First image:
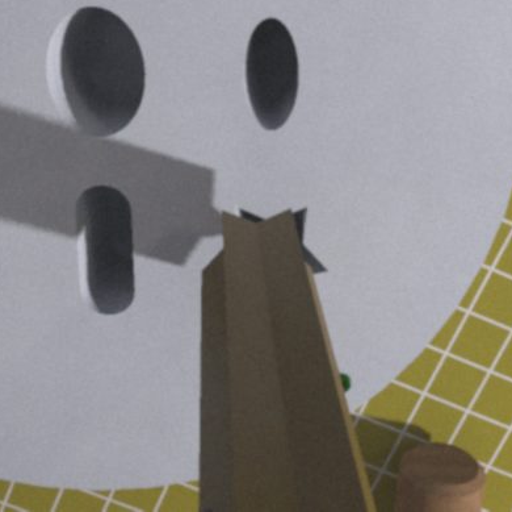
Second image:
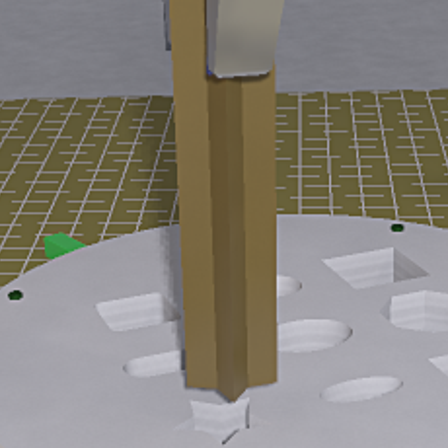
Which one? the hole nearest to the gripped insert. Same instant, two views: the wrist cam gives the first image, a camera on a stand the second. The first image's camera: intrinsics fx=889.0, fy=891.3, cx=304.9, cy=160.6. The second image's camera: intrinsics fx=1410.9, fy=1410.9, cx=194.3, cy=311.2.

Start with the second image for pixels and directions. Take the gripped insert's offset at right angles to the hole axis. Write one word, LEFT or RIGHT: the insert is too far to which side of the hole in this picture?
RIGHT

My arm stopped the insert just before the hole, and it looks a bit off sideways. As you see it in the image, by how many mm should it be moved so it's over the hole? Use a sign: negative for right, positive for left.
+3 mm

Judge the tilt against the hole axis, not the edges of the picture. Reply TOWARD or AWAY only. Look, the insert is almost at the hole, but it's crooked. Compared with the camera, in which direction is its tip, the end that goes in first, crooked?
AWAY

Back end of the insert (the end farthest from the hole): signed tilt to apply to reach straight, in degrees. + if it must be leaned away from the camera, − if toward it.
6°

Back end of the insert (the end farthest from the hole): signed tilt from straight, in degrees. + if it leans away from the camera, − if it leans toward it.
-6°

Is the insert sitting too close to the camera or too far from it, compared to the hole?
Too far

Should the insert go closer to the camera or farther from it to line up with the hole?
Closer

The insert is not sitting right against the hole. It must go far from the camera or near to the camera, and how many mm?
Near to the camera, by 4 mm.
